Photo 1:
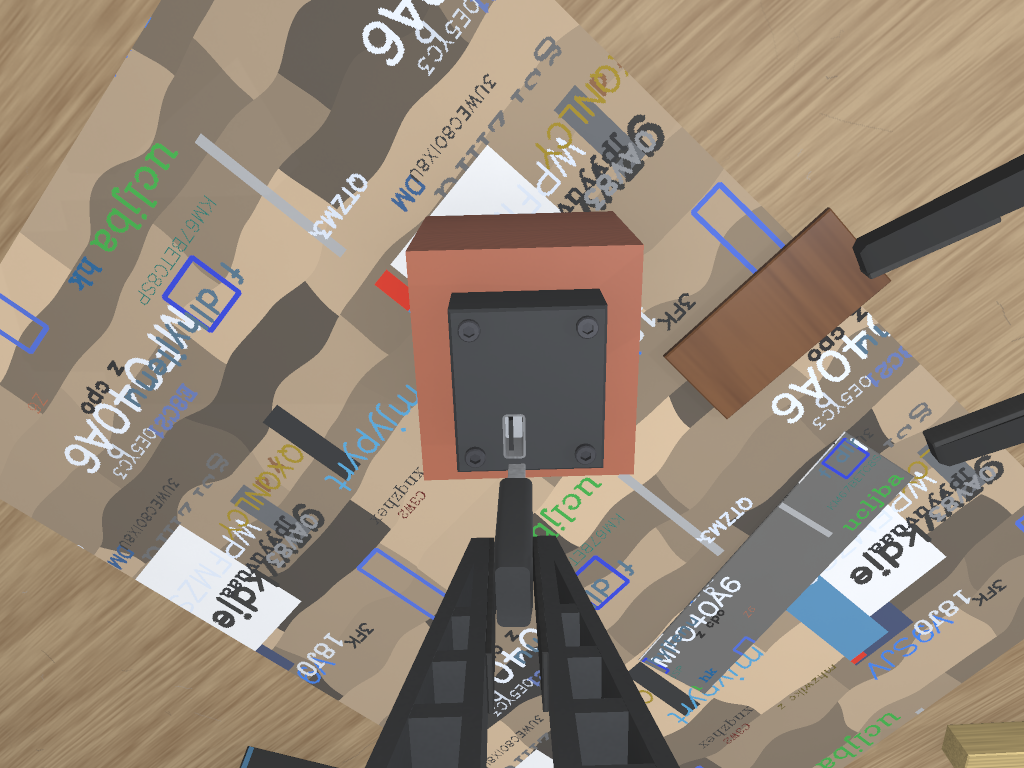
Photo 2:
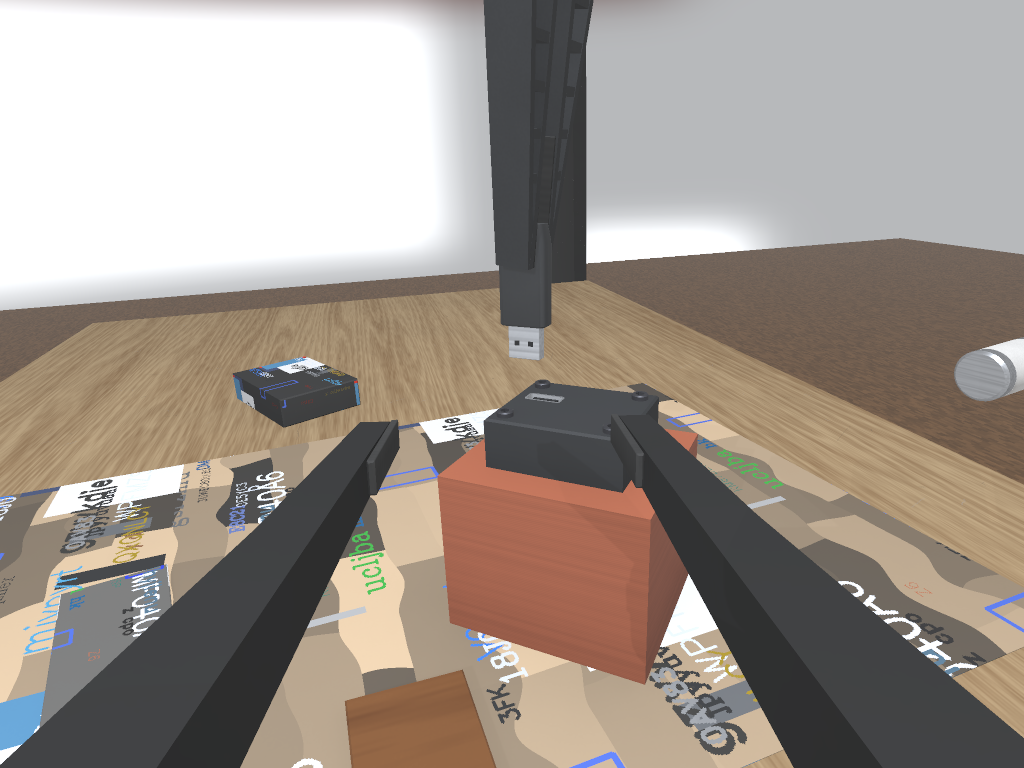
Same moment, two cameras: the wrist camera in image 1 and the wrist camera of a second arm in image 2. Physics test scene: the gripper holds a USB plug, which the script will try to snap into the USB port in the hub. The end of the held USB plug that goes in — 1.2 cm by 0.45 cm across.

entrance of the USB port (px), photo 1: (514, 436)
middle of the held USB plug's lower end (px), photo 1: (517, 483)
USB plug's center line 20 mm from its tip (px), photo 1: (515, 524)
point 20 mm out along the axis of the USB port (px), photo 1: (515, 471)
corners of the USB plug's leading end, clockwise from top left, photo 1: (508, 463), (525, 463), (526, 502), (509, 502)
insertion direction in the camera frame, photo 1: [-0.01, -0.38, 0.93]
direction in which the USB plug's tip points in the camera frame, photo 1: [0.03, -0.38, 0.92]
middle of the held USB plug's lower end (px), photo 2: (526, 357)
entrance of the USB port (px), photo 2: (544, 397)
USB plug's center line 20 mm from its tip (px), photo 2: (525, 302)
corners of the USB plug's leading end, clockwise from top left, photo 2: (508, 357), (514, 354), (544, 357), (539, 360)
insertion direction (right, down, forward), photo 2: [0.04, 0.94, 0.33]
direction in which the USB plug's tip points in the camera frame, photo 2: [0.02, 0.96, 0.29]
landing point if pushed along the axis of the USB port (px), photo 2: (527, 396)
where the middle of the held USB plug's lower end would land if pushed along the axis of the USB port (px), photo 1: (516, 457)

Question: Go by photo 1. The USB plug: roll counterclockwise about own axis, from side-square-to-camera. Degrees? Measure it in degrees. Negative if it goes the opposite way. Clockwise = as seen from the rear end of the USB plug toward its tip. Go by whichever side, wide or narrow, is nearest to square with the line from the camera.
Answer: +3

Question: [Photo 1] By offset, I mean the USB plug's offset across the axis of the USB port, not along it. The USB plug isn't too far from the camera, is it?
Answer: Yes, it is.

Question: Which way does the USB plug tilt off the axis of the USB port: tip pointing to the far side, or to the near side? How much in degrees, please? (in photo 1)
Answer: 0°

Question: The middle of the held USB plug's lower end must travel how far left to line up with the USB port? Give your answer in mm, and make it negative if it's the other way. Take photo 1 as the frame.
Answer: 0

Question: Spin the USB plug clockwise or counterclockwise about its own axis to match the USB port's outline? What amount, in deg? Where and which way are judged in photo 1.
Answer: 0°
